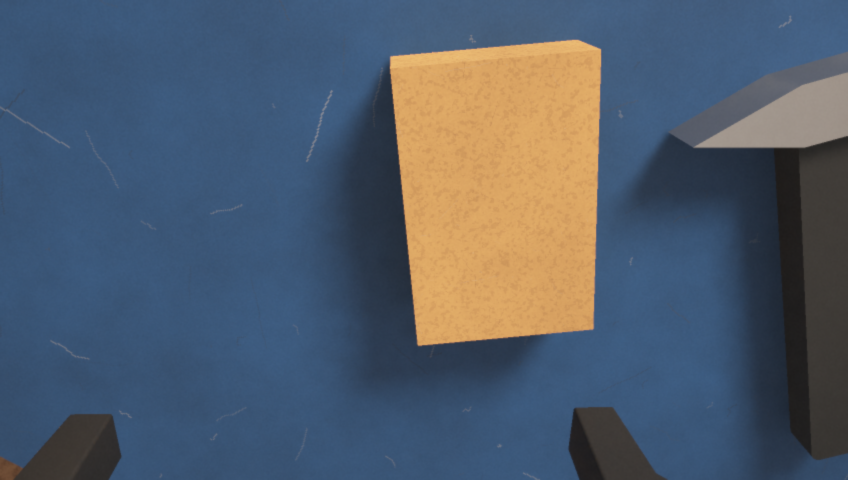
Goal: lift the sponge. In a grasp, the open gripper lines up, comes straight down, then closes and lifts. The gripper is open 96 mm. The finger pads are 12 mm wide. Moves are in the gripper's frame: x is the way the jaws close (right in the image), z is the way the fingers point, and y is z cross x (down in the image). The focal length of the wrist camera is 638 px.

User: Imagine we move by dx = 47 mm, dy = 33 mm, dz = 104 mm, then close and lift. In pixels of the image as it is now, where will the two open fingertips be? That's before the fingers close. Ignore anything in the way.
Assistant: (366, 319) and (613, 317)

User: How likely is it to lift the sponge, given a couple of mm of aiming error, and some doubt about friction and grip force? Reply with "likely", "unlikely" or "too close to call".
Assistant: too close to call
